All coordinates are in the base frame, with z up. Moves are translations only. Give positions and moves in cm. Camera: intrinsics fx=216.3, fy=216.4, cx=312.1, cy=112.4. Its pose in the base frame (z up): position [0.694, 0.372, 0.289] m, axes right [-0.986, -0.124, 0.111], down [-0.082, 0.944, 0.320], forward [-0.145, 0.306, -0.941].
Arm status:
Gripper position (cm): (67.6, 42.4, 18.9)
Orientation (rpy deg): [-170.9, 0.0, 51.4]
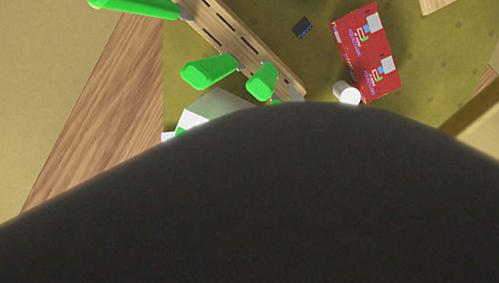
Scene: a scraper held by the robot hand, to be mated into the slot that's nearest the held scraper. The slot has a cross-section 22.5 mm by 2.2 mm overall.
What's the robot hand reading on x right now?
67.6
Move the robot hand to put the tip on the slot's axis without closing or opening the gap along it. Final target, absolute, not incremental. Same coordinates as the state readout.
(68.0, 42.4, 18.9)
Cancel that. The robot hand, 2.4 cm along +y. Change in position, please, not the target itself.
(0.0, 2.4, 0.0)
